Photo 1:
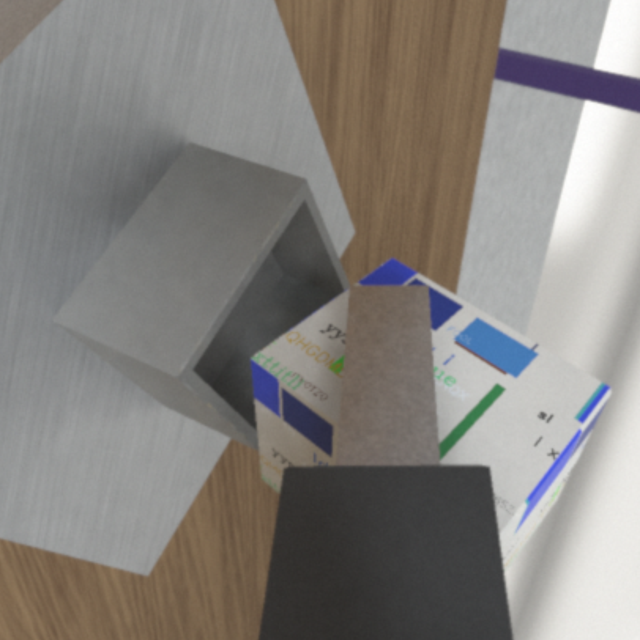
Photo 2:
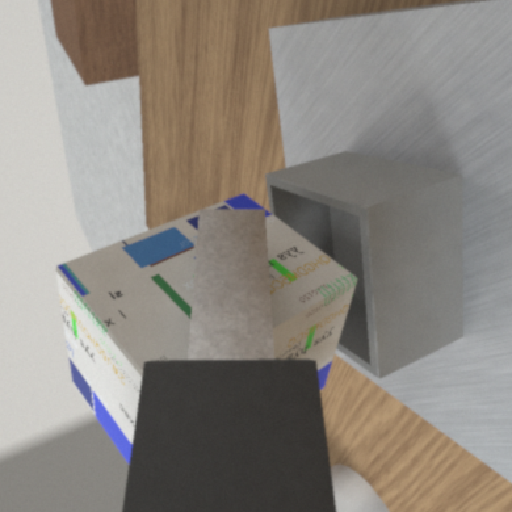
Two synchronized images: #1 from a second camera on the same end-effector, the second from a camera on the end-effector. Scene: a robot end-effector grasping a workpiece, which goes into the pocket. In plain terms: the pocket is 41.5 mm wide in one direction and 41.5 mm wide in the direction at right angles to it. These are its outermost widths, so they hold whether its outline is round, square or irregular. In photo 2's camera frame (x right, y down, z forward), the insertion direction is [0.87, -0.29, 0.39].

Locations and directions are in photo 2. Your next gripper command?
Swing the workpiece's back end 6 deg toward the top of the picture and 10 deg to the far side, pivoting on its leading end. Turn it 22 deg counterclockwise, as seen from its back end. Shift the workpiece 2.2 mm toward the top of the picture and 4.4 mm to the far side. Then slide it straight in.
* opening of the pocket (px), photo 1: (283, 327)
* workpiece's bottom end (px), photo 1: (324, 368)
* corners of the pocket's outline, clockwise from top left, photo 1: (304, 198), (347, 297), (265, 439), (192, 370)
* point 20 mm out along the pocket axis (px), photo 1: (362, 359)
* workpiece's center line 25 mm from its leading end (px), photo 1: (416, 434)
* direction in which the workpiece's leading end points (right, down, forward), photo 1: [-0.78, -0.49, 0.38]
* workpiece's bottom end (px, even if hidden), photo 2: (286, 290)
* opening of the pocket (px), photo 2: (317, 269)
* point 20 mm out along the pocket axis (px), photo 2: (254, 292)
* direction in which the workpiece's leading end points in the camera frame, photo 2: [0.76, -0.34, 0.56]
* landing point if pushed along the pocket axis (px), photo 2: (327, 274)
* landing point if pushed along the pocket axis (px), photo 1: (272, 346)
